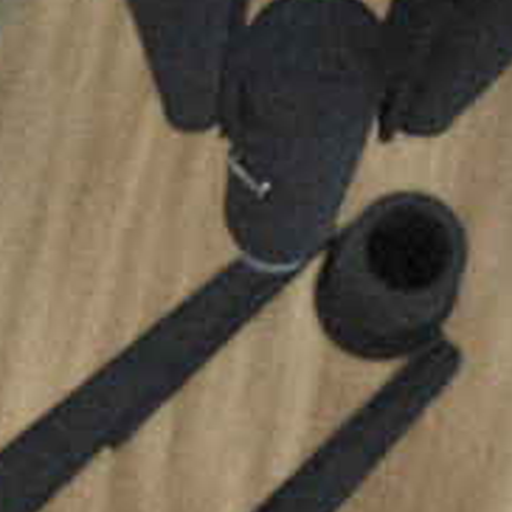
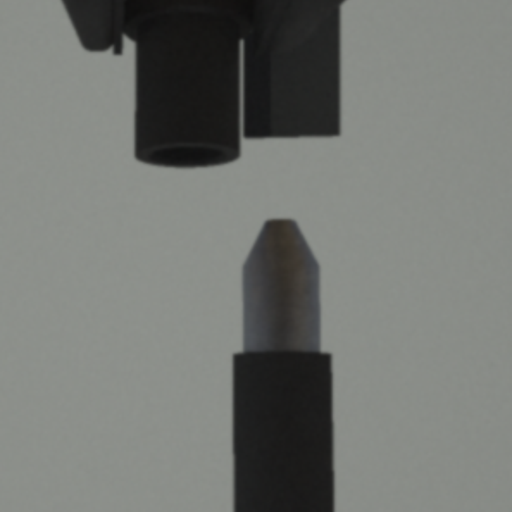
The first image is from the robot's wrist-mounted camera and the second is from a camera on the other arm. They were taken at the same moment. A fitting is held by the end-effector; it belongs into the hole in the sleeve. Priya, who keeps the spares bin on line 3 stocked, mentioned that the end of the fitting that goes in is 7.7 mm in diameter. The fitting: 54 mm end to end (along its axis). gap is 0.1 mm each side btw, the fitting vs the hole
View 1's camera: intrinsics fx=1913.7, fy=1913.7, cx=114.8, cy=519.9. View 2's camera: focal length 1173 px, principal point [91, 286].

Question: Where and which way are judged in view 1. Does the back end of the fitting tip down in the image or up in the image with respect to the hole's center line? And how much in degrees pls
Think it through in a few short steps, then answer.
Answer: Leading end at [272, 241]
50 mm back along its center line: [311, 80]
If it were straight, that would be at [312, 81]
The difference has a component of 0.9 px up in the image
At about 14.95 px/mm, that's 0.9 / 14.95 = 0.1 mm
Its back end leans asin(0.1 / 50) = 0° that way
Answer: 0 degrees
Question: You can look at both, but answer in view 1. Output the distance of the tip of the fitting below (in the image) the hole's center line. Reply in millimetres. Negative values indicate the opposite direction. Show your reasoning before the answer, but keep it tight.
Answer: Leading end at [272, 241], hole at [407, 249]
Gap along the axis ≈ 9.2 mm
Pushed straight in, it lands at [266, 261]
Its miss has a component of 11.3 px down in the image
Scale that way ≈ 10.24 px/mm
Offset = 11.3 / 10.24 = 1.1 mm
Answer: 1.1
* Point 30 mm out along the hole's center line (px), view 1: [453, 172]
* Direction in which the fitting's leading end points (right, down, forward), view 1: [0.03, 0.07, 1.00]
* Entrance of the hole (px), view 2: [187, 155]
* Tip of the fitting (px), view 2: [280, 221]
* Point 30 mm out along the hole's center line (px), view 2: [187, 427]
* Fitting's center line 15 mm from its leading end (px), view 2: [282, 369]
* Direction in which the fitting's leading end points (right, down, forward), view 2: [0.01, -0.99, 0.13]
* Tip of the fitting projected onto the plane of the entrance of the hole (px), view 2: [279, 132]
